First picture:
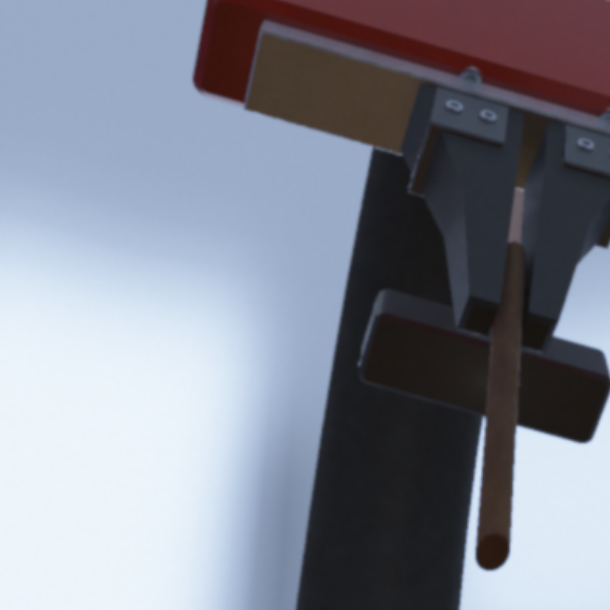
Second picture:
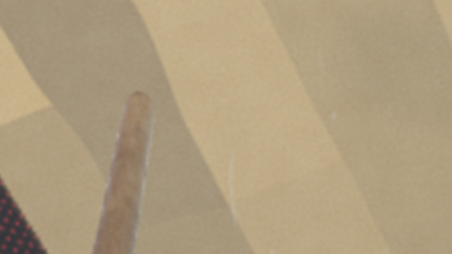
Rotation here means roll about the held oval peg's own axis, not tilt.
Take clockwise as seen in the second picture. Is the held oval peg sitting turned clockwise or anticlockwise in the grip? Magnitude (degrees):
Clockwise, 5°
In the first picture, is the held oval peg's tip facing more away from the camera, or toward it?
Toward
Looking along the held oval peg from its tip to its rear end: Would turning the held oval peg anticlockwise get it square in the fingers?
No
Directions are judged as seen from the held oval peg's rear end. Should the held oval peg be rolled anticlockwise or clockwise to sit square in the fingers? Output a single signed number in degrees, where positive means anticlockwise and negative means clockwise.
5
